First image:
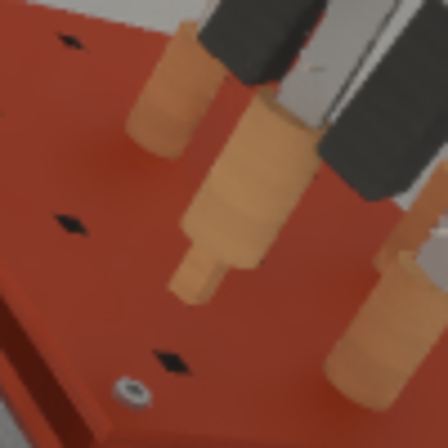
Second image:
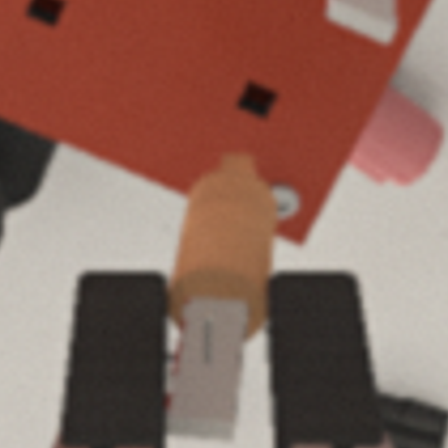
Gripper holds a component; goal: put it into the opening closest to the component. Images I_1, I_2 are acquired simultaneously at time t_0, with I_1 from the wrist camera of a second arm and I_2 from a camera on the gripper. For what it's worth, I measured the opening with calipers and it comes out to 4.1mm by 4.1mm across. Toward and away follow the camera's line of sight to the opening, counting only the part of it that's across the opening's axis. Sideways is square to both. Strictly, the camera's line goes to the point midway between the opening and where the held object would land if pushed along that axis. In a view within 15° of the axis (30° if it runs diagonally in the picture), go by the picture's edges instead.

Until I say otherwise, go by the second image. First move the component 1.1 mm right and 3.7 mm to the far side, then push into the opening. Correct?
No. That move goes the wrong way. Turn the component 22.0° clockwise, as seen from its back end. Move the component 1.1 mm right and 3.7 mm to the near side. Then push it straight in.

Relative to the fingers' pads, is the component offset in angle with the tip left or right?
Right

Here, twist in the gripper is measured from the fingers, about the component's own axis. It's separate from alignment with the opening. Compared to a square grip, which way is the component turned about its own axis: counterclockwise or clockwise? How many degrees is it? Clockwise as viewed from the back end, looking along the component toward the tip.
Hard to tell from this view: somewhere between 19.0° clockwise and 18.0° counterclockwise. A closer look or another angle would help.
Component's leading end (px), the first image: (187, 294)
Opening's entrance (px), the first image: (172, 362)
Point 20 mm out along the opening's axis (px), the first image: (253, 231)
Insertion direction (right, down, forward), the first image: [-0.37, 0.77, 0.52]
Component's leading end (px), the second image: (238, 167)
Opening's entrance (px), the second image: (257, 100)
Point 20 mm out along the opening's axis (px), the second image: (244, 189)
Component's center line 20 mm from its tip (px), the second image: (222, 271)
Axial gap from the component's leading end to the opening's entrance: 10.0 mm
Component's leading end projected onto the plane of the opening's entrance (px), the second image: (245, 124)
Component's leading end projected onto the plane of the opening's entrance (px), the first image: (147, 359)
